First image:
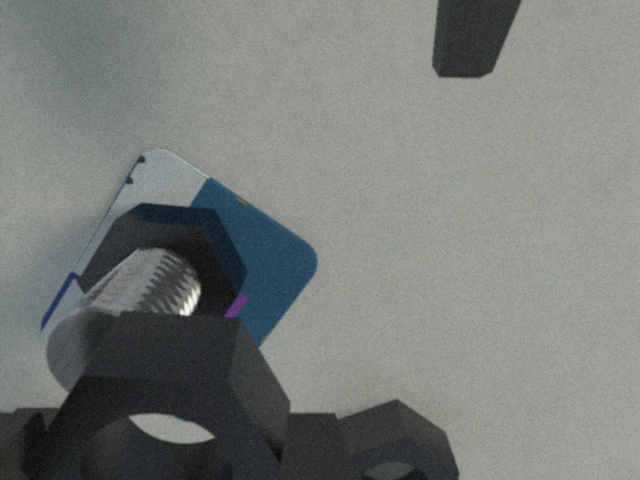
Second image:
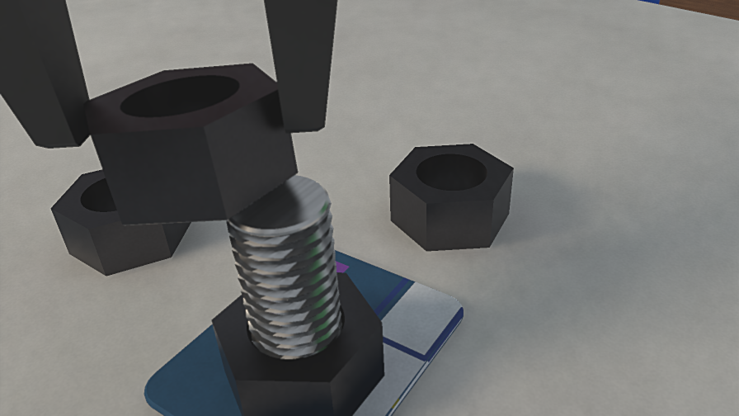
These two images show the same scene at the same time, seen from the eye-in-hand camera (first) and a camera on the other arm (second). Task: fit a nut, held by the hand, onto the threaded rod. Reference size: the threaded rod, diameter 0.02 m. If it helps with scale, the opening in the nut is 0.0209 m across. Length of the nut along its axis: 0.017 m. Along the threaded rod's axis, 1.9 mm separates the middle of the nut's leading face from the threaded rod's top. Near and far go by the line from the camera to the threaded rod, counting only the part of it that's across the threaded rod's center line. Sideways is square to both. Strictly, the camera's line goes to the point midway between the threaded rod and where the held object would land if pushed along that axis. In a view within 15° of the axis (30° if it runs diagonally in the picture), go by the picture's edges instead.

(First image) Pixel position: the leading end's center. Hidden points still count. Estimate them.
[182, 395]
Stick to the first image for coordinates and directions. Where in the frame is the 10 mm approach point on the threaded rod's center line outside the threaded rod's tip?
[71, 393]
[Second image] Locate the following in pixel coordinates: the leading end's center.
[203, 179]
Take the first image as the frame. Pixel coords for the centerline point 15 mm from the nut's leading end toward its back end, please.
[161, 463]
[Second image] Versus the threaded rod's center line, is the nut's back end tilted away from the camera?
yes
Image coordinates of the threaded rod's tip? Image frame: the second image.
[277, 200]
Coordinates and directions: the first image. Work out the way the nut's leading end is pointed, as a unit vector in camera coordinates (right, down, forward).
[-0.04, -0.37, 0.93]
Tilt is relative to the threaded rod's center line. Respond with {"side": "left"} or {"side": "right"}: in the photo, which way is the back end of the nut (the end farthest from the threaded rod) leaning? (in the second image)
{"side": "left"}
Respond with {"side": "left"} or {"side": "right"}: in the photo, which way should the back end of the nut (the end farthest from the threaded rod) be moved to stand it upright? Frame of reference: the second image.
{"side": "right"}
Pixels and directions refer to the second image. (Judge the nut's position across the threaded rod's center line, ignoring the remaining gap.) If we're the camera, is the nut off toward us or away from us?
away from us
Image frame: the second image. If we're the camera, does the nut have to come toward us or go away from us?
toward us
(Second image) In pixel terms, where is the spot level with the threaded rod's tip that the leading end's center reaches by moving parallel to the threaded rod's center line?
[205, 187]
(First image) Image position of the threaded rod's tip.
[99, 359]
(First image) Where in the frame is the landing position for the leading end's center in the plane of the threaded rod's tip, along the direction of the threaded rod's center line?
[185, 388]
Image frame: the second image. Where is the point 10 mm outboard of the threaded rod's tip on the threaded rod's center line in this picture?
[269, 153]
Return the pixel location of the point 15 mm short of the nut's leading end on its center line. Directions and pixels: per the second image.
[183, 105]
